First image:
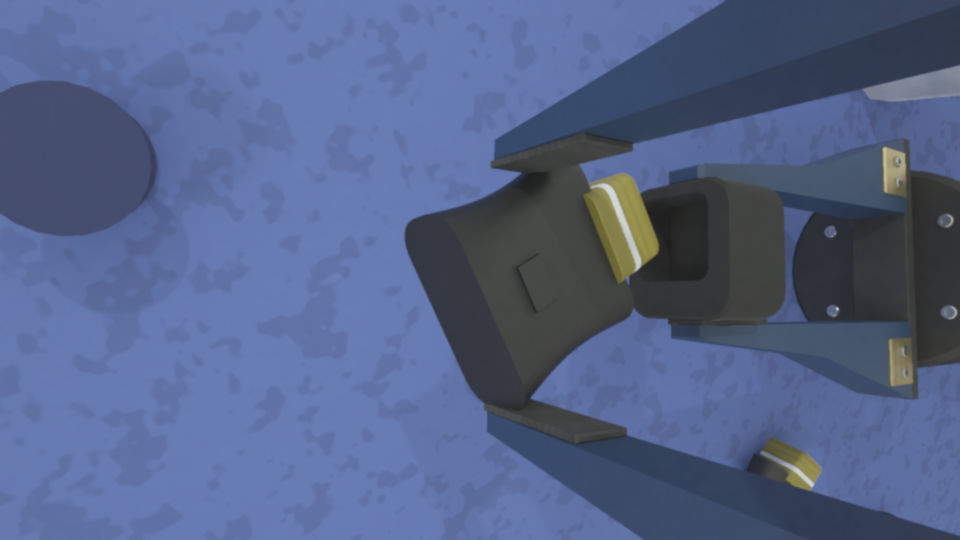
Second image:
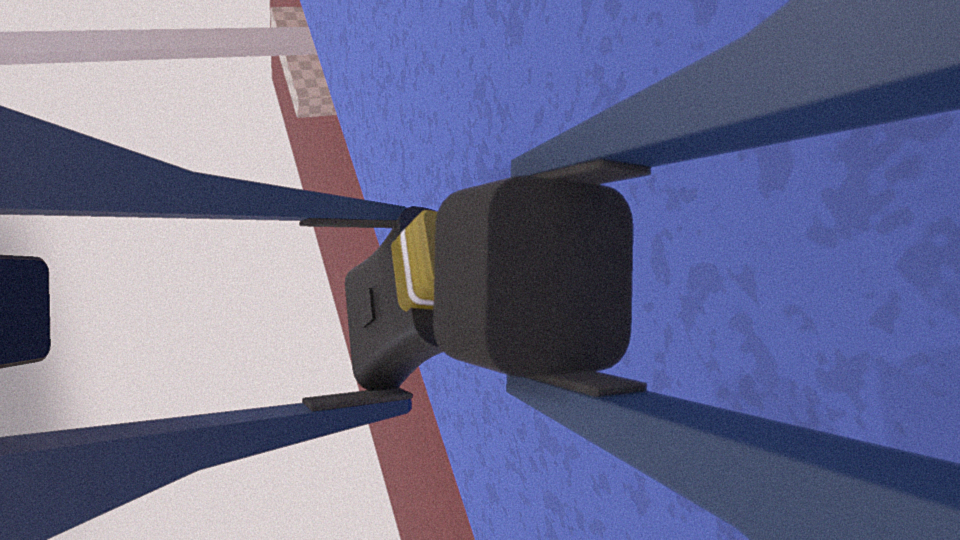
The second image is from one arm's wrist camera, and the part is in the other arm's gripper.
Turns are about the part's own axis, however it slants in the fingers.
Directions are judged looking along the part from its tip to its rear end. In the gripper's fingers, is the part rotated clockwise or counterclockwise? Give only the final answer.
clockwise
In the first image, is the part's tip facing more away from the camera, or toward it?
away
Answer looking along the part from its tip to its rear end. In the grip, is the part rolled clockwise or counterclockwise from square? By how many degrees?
clockwise, 8°
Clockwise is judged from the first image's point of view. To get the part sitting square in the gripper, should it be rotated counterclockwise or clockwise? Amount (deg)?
clockwise, 8°
